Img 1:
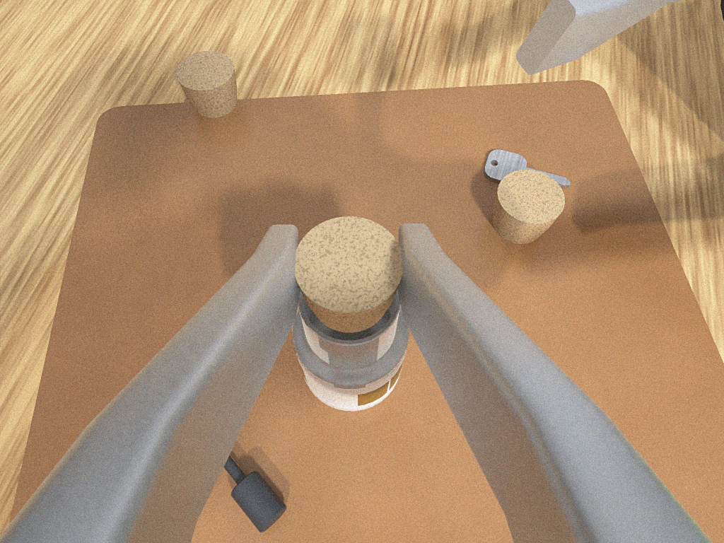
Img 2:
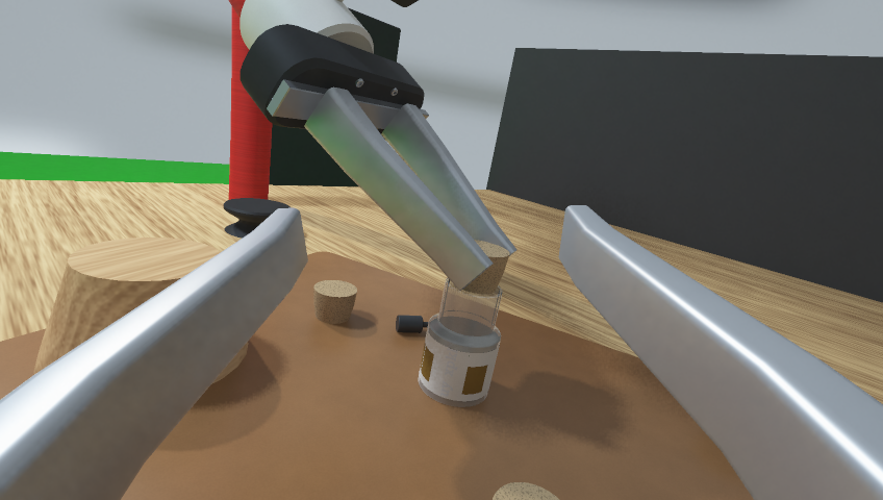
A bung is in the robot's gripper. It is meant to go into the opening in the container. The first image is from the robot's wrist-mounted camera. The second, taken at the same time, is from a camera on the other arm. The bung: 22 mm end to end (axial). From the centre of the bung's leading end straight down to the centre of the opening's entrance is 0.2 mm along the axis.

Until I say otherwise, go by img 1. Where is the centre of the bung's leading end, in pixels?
(349, 296)
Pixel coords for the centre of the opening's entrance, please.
(349, 296)
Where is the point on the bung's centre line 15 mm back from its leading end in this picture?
(349, 274)
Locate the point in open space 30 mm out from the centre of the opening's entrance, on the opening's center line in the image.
(347, 248)
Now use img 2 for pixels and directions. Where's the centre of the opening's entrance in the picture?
(474, 285)
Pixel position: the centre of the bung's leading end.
(474, 284)
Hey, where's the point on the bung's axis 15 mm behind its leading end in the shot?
(479, 260)
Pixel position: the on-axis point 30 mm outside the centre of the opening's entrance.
(484, 235)
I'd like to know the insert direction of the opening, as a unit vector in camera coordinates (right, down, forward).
[-0.18, 0.94, 0.28]
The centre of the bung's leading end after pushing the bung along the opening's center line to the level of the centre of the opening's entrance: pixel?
(474, 285)
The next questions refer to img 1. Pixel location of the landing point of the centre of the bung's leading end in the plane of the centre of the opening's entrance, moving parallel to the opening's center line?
(349, 296)
